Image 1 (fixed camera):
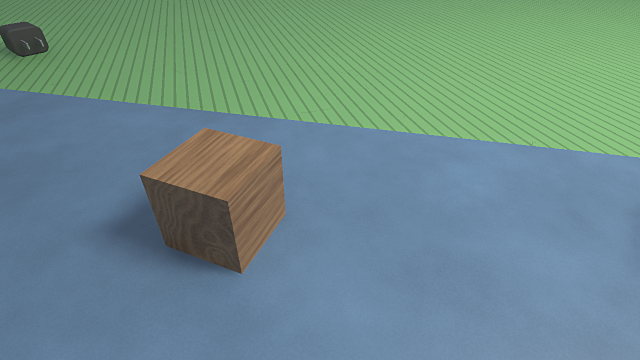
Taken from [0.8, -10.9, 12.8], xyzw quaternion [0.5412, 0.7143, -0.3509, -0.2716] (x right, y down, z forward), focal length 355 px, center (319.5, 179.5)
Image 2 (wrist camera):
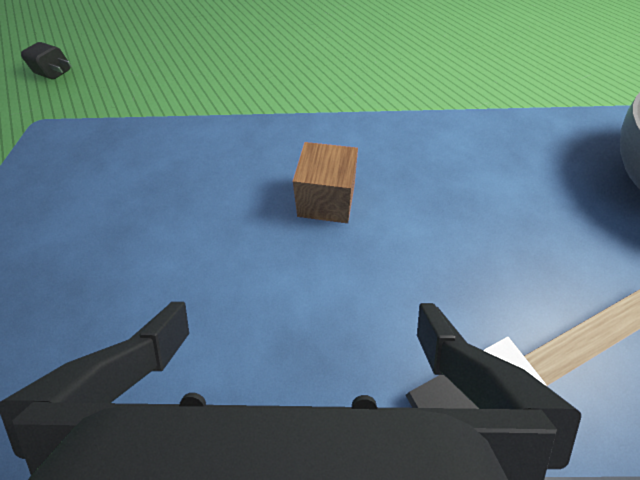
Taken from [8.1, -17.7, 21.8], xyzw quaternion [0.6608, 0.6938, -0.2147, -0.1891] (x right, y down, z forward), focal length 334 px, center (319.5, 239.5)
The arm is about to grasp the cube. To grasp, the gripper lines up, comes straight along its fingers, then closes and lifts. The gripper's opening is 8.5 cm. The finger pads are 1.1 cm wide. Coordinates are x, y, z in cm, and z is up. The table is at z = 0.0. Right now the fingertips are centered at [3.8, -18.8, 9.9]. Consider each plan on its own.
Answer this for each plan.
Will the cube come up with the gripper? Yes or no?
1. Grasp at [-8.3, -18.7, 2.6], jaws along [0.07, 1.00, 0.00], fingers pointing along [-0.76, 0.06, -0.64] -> Yes
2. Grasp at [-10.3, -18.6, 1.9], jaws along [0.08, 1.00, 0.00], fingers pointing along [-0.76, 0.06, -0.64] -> Yes
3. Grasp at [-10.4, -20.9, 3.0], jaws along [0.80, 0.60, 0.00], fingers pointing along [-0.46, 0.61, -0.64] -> No
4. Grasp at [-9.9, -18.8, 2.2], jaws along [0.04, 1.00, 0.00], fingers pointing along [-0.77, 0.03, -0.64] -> Yes
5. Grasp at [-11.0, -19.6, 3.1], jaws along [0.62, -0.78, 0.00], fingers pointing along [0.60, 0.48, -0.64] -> No
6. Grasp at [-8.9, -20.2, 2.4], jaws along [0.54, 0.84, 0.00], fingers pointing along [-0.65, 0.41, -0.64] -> No
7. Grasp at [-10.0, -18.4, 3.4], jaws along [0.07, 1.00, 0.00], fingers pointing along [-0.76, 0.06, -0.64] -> Yes
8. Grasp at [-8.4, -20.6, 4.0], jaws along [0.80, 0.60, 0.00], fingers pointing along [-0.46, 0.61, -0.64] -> No
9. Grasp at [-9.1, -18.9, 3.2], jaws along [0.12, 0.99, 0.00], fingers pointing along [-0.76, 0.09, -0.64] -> Yes
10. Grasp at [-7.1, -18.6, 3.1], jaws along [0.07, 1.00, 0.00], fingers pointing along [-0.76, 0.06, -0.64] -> No
